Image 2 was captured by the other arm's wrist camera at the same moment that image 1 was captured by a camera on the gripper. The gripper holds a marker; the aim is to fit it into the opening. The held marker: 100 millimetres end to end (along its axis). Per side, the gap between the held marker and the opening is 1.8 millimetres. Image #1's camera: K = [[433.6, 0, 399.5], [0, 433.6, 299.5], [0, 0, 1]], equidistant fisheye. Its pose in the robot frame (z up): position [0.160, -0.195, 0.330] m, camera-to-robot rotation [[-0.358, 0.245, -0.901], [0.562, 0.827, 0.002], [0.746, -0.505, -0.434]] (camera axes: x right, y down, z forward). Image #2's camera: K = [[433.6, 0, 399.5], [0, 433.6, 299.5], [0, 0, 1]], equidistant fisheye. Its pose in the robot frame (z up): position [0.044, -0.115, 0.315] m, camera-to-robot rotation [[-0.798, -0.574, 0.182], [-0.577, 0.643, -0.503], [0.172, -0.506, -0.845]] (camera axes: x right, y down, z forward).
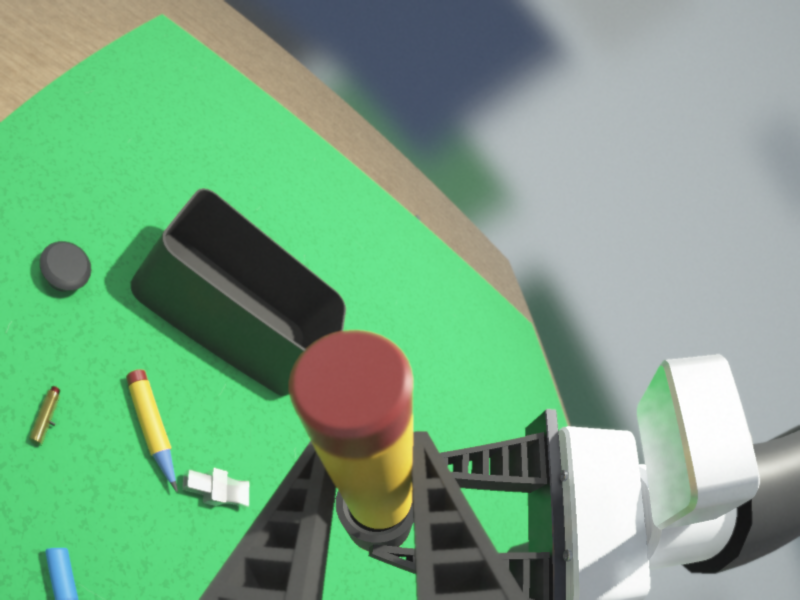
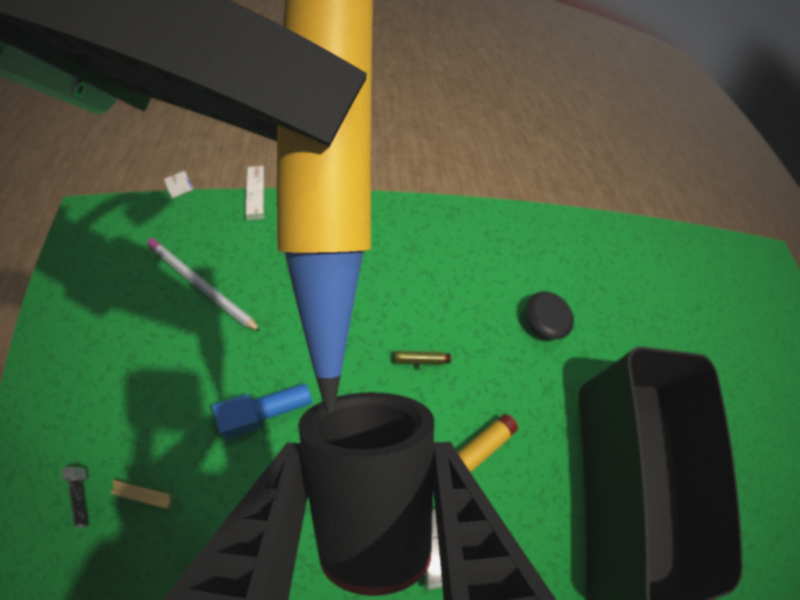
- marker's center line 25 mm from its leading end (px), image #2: (324, 289)
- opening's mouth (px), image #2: (366, 420)
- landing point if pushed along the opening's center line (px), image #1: (385, 522)
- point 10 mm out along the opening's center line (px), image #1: (375, 497)
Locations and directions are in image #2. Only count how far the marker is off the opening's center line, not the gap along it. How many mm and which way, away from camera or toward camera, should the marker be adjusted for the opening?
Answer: 3.1 mm away from the camera.
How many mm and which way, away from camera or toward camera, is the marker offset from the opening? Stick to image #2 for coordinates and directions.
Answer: 3.1 mm toward the camera.
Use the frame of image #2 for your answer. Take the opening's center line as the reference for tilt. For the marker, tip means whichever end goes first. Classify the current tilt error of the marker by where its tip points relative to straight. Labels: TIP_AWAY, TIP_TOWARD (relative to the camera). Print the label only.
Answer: TIP_TOWARD
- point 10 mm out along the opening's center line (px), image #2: (363, 377)
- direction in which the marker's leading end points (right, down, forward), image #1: [0.02, 0.65, 0.76]
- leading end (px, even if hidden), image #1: (385, 520)
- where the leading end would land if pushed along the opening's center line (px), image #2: (331, 429)
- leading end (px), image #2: (329, 410)
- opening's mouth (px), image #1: (376, 503)
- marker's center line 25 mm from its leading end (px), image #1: (381, 504)
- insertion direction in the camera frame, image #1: [-0.02, 0.63, 0.78]
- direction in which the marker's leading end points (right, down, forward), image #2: [0.00, 0.99, 0.17]
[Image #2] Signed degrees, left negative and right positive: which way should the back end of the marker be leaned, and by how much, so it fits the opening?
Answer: -1.6°
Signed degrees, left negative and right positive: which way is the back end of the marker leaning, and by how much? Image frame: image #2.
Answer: +1.6°
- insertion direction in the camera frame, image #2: [0.02, 0.98, 0.21]
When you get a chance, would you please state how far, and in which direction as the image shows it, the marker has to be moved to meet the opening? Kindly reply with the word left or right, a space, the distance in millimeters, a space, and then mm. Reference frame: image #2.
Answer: right 7.4 mm
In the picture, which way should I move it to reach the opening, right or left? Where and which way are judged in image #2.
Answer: right
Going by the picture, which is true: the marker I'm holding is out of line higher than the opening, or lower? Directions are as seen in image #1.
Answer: lower
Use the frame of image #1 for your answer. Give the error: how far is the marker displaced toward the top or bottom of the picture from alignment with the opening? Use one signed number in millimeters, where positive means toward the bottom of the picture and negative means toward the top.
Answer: +7.3 mm
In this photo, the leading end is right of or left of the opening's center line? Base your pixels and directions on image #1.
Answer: right
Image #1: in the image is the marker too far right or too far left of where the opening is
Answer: too far right
